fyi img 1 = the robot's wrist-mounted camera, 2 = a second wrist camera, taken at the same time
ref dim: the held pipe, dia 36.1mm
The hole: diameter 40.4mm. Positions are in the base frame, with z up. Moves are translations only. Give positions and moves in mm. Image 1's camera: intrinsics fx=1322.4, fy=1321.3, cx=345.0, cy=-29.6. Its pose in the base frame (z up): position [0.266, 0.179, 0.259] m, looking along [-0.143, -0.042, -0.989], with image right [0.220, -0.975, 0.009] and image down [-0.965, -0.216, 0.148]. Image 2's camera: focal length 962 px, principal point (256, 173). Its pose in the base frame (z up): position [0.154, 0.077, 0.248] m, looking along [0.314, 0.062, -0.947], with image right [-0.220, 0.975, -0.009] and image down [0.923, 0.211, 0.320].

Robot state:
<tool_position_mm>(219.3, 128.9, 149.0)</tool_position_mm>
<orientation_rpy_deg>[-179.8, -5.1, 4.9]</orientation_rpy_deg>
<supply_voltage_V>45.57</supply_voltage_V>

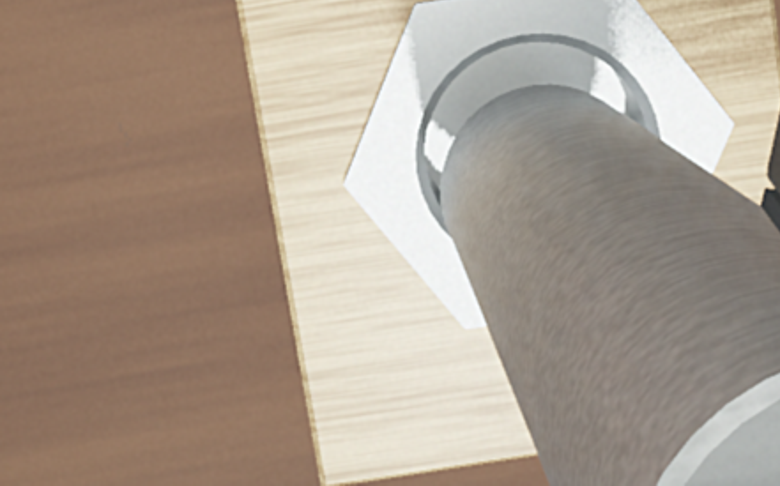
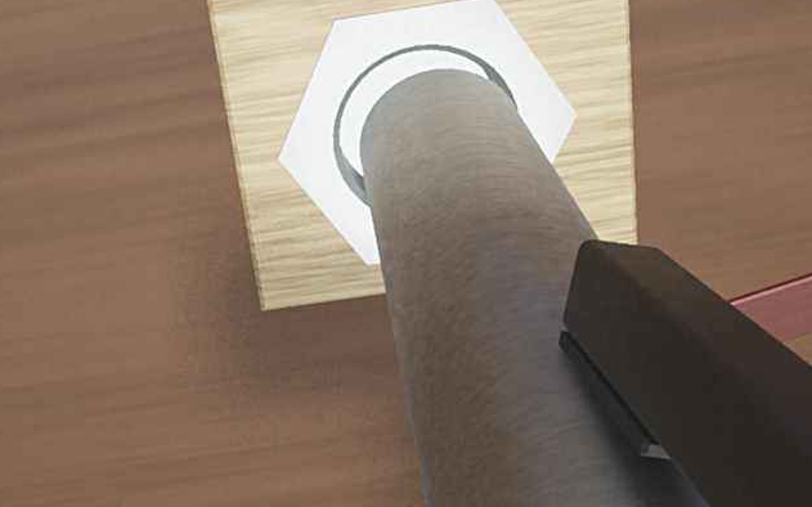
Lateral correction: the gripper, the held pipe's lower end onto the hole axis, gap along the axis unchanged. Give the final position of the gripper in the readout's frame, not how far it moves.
(221.5, 128.6, 149.0)
